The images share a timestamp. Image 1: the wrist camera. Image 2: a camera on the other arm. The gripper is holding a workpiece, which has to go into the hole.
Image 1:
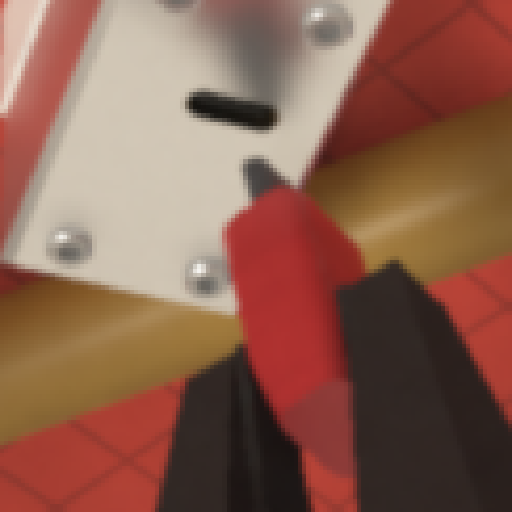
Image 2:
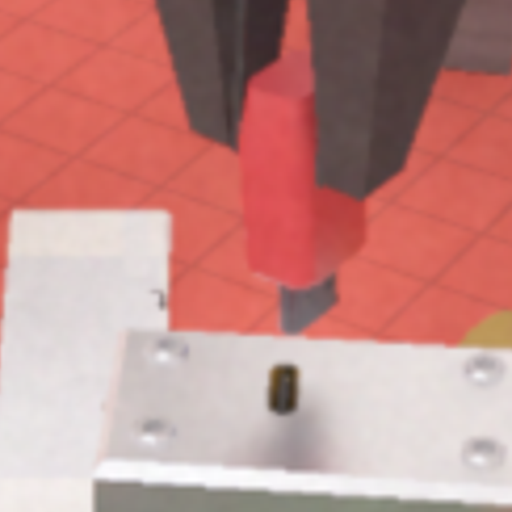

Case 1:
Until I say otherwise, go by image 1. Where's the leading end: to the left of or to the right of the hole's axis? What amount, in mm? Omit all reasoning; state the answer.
2.8 mm right
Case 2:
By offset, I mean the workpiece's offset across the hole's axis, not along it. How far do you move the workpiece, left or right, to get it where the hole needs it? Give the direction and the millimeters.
2.8 mm left
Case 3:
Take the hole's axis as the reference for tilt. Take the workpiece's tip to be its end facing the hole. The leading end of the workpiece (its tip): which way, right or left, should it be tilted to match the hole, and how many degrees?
Right, 4°
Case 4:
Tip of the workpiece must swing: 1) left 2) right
2
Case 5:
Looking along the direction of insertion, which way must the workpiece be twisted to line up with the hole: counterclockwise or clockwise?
counterclockwise
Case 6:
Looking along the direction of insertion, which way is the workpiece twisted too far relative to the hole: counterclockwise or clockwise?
clockwise
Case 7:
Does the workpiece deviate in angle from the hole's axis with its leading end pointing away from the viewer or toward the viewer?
away
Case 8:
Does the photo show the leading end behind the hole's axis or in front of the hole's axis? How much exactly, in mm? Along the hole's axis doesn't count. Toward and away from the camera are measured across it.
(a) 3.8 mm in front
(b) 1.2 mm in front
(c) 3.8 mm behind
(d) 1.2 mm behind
c
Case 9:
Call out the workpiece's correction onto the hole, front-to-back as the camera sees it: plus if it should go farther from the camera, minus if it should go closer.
-3.8 mm
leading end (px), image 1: [275, 185]
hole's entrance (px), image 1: [232, 111]
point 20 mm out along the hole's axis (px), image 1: [257, 284]
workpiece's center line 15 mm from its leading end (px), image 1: [310, 311]
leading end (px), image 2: [309, 317]
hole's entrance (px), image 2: [283, 388]
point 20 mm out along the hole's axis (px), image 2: [292, 217]
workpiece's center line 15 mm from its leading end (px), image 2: [303, 184]
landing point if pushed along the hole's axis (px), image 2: [306, 365]
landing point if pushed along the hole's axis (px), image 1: [267, 138]
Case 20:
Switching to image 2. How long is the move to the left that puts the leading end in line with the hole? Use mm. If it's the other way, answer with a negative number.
2.2
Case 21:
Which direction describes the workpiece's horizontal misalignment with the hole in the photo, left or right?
Right
